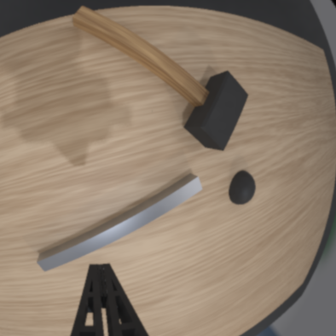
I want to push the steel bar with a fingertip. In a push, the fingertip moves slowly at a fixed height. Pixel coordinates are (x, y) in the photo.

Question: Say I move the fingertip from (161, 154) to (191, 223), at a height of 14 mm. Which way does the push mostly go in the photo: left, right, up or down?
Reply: down

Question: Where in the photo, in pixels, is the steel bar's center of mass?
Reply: (119, 227)

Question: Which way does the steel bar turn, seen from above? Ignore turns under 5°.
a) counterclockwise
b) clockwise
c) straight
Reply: b
